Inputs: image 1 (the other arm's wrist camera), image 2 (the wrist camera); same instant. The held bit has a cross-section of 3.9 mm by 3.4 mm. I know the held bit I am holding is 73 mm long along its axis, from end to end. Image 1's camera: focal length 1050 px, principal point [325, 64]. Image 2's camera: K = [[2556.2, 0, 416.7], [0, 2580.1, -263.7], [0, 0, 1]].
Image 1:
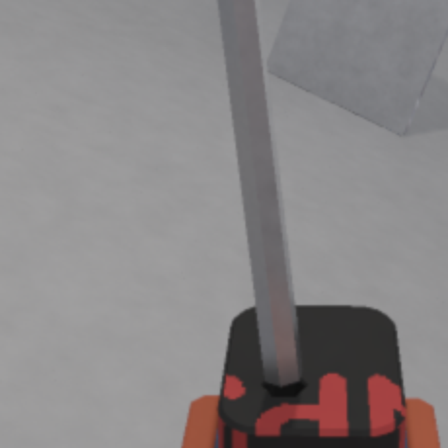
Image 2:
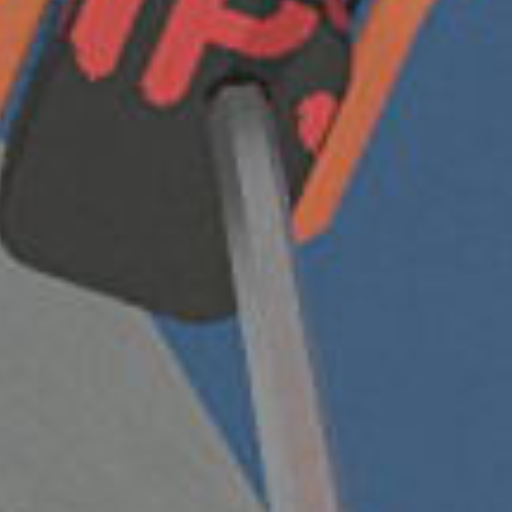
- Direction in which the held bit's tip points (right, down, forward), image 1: [0.10, 0.97, 0.22]
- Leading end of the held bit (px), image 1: [284, 377]
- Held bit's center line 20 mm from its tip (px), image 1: [260, 182]

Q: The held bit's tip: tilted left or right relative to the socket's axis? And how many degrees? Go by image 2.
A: Left, 4°

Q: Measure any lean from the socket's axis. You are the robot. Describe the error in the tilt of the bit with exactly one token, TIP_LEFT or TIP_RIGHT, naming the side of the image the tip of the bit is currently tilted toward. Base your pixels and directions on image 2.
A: TIP_LEFT
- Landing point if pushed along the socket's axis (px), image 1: [284, 384]
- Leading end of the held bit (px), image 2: [238, 107]
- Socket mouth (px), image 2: [239, 101]

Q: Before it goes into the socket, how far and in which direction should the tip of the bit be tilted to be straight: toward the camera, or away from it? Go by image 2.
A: 7° away from the camera

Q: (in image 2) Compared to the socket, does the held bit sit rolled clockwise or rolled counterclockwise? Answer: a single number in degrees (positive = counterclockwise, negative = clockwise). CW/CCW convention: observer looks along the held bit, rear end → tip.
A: +22

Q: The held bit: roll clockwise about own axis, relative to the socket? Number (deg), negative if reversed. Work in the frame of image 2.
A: -22
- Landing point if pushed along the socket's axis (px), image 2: [238, 102]
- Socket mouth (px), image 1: [284, 384]
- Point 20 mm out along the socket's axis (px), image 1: [285, 195]

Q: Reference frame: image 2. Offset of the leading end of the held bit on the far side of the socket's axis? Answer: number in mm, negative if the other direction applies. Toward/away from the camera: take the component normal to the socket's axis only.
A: +0.1
